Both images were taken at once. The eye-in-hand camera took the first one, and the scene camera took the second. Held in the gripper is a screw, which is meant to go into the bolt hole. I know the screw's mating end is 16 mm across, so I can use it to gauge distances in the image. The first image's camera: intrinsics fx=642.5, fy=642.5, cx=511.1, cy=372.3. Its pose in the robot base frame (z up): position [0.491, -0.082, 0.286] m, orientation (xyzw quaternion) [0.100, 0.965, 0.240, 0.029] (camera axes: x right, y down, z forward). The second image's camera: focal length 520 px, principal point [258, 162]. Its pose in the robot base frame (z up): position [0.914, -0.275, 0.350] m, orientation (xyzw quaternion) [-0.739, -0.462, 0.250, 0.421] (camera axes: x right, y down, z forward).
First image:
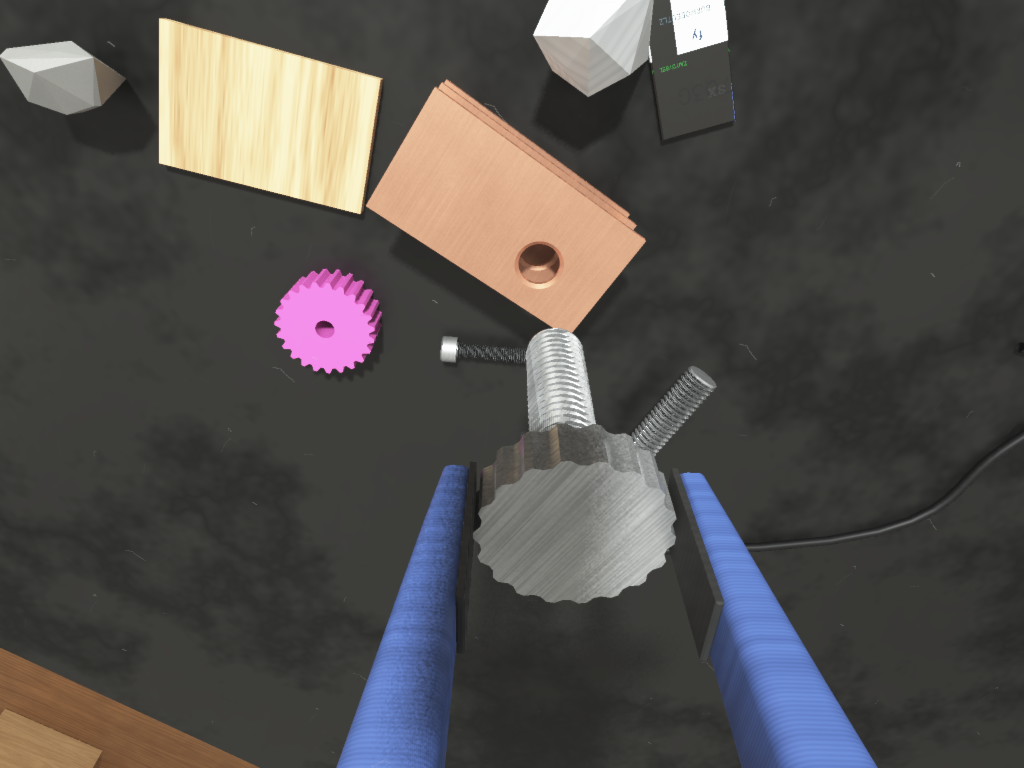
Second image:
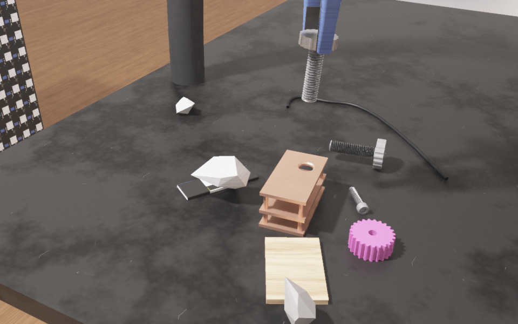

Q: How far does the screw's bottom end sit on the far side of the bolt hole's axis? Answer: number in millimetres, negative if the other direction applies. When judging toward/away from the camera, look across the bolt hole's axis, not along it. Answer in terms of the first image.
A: -2
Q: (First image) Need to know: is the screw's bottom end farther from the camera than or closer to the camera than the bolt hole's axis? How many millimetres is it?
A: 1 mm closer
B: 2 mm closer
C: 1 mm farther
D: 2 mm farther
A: B
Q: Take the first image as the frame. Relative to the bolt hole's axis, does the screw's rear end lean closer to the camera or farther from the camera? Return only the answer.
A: farther
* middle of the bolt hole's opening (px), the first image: [539, 265]
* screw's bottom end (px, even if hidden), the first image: [554, 351]
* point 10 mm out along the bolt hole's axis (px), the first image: [540, 274]
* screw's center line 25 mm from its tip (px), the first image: [560, 403]
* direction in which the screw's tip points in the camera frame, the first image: [0.00, -0.54, 0.84]
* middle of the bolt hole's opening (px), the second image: [306, 166]
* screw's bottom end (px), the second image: [308, 99]
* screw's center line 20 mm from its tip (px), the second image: [311, 81]
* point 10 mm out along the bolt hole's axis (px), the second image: [306, 158]
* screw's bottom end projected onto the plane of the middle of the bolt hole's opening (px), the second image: [303, 166]
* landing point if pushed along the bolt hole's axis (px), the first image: [543, 260]
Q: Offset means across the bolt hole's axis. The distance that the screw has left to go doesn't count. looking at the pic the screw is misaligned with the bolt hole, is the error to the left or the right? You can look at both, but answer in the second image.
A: to the left
